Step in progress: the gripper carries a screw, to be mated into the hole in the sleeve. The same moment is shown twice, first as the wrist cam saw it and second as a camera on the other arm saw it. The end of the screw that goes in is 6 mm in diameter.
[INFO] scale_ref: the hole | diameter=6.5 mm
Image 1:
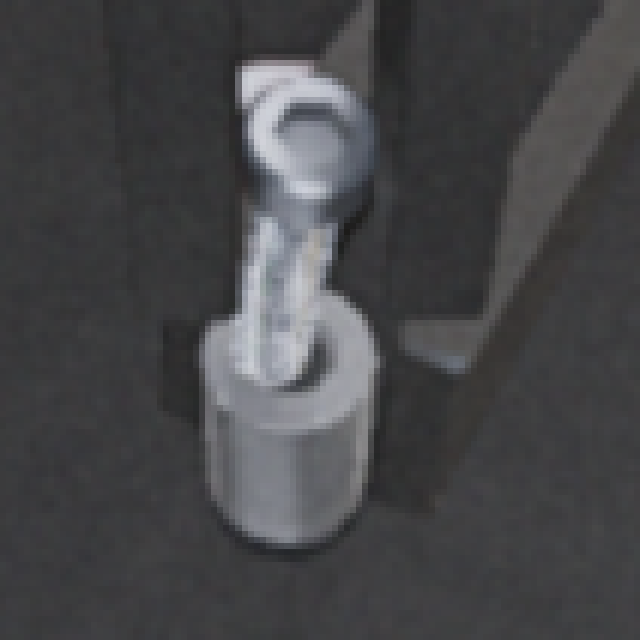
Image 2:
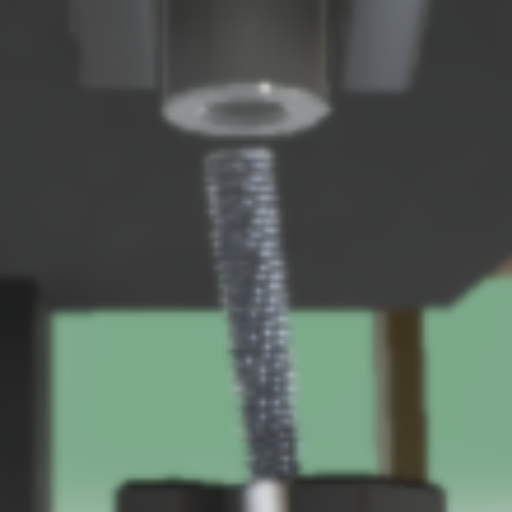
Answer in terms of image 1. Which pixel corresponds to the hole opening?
(289, 353)

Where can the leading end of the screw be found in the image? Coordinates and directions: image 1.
(269, 353)

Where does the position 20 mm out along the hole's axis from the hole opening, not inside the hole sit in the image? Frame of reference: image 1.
(292, 213)

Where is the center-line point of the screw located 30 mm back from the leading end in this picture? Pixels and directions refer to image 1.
(307, 159)

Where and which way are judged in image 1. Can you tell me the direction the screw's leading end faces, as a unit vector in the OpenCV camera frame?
[-0.09, 0.36, 0.93]

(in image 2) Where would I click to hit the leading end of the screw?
(237, 155)

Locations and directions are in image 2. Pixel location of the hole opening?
(245, 114)

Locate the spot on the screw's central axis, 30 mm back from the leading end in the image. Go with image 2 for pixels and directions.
(278, 500)

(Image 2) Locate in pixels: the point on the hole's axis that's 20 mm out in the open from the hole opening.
(246, 344)

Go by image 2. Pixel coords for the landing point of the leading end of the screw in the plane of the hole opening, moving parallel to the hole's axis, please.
(236, 122)

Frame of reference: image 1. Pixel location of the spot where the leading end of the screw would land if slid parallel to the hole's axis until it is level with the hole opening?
(269, 372)

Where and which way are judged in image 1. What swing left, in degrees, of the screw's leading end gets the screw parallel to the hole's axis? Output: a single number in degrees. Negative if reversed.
-5

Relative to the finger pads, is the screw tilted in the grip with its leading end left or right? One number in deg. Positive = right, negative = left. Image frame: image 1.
-5

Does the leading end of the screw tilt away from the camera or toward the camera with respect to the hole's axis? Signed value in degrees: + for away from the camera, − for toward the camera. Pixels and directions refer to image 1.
5

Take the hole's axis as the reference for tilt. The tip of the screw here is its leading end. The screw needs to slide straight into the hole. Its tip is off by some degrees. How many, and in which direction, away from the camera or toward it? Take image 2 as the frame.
3 degrees, toward the camera.
